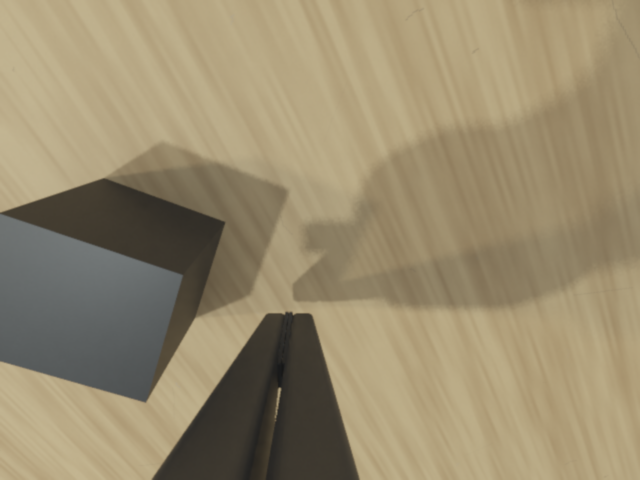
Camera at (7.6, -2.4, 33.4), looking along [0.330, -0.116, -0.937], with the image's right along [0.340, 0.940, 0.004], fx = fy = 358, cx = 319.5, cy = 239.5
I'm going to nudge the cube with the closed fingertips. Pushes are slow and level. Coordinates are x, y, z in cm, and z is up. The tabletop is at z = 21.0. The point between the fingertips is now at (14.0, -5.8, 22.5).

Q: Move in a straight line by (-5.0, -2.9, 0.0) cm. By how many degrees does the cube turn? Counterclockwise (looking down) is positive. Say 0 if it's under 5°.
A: 46
